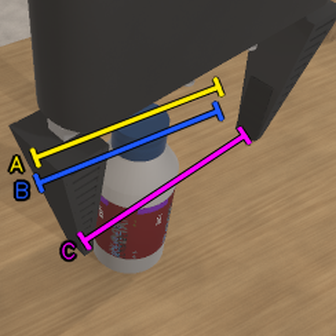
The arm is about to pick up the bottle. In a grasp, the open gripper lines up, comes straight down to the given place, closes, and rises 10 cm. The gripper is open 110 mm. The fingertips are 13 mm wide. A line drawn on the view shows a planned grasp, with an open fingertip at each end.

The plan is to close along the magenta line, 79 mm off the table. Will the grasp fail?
Yes
